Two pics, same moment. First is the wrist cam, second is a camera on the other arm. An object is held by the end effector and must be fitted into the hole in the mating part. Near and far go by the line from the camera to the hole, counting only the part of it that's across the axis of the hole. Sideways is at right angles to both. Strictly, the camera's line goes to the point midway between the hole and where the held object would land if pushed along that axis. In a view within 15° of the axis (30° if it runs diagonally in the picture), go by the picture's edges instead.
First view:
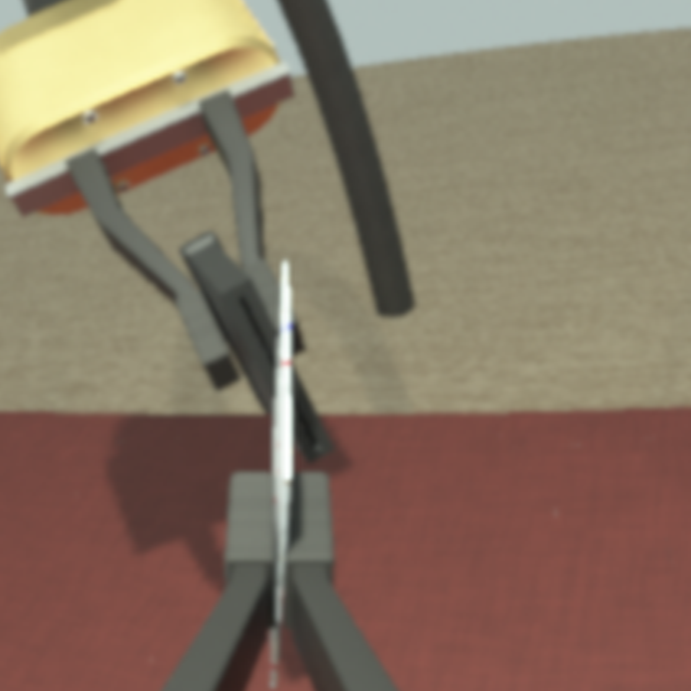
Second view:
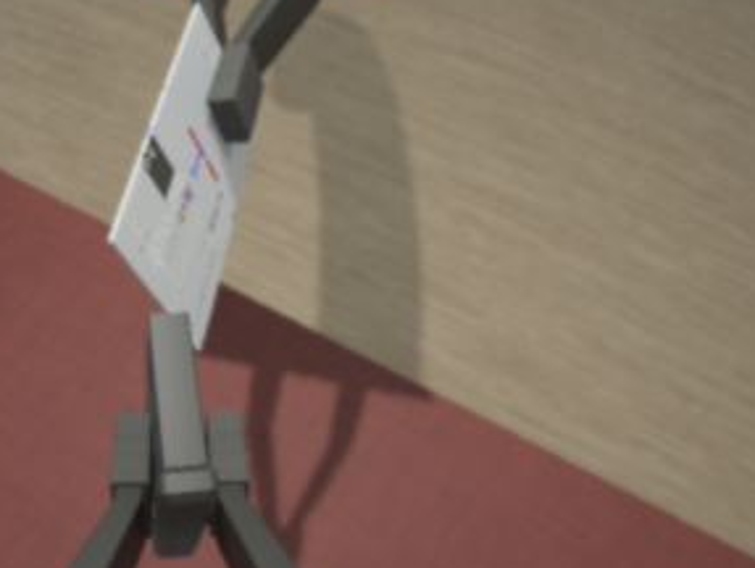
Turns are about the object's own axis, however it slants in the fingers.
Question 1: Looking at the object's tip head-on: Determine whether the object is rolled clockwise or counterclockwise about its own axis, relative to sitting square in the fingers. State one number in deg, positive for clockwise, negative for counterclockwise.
-3
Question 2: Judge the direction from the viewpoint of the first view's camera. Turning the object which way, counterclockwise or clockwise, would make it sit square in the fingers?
counterclockwise
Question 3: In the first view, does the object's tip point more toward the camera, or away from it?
away
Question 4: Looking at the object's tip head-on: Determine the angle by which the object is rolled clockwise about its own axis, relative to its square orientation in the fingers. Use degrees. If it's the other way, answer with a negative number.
-3
